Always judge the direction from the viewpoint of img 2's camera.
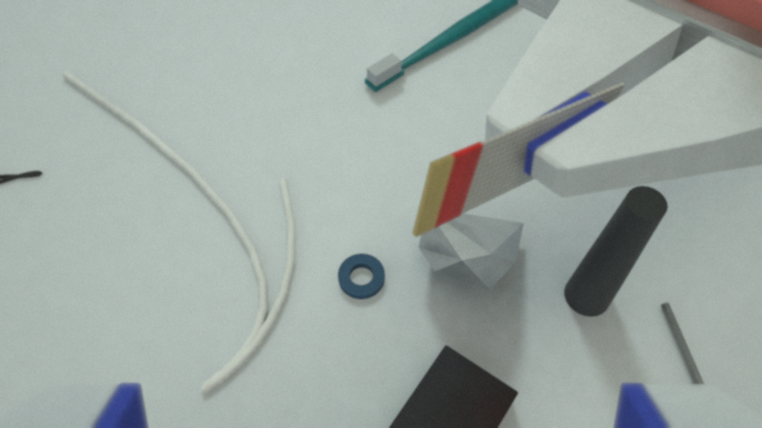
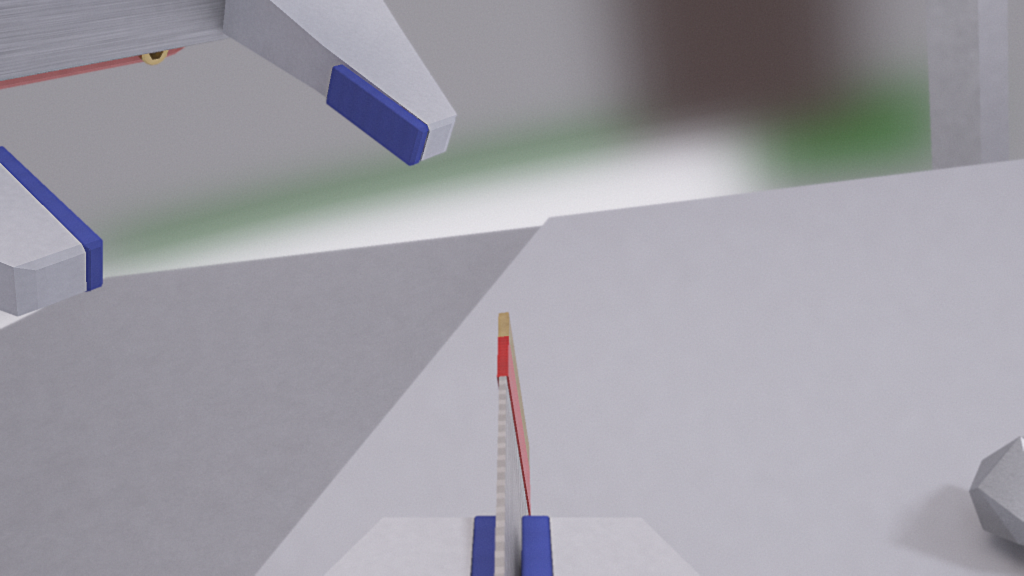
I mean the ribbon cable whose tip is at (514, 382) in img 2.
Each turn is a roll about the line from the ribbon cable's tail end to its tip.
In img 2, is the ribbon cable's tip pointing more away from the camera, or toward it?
away
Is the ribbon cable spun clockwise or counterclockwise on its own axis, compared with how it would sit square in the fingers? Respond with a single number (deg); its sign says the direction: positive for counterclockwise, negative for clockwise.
+7
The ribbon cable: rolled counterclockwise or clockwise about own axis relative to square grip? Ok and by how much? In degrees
counterclockwise, 7°
